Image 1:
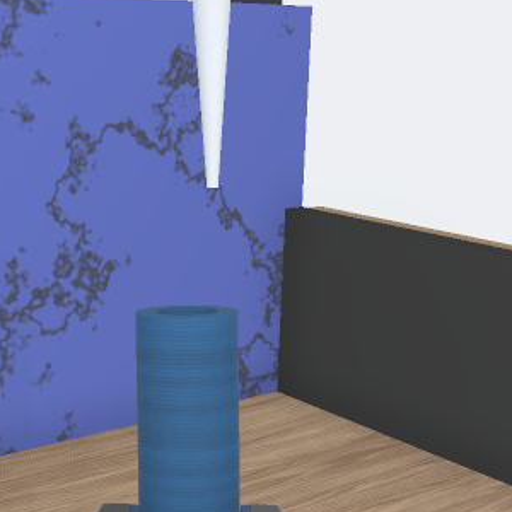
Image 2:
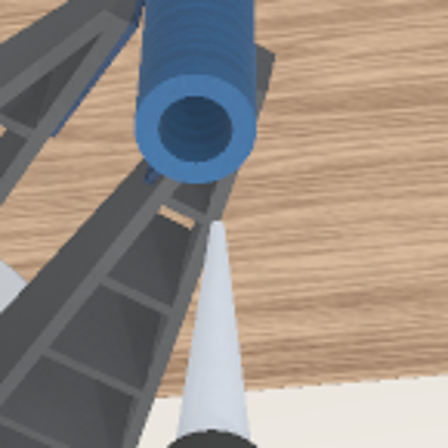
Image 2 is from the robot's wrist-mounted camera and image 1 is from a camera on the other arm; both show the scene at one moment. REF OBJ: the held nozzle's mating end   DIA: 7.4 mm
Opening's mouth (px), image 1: (186, 311)
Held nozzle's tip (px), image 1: (212, 187)
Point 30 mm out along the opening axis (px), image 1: (183, 84)
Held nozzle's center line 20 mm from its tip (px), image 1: (211, 33)
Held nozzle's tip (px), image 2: (217, 226)
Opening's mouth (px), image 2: (195, 129)
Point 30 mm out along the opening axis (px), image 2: (189, 273)
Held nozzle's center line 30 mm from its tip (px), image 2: (214, 397)
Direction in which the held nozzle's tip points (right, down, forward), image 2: [0.02, -0.58, 0.82]
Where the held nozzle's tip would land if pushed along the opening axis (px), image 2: (218, 150)
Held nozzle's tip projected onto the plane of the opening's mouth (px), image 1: (214, 311)

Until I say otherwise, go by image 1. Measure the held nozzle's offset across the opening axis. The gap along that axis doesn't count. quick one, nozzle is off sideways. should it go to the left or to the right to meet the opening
to the left

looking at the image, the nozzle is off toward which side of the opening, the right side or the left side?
the right side

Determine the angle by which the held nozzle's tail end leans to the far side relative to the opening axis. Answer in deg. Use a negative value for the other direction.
-1

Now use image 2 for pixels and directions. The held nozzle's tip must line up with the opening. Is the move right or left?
Left
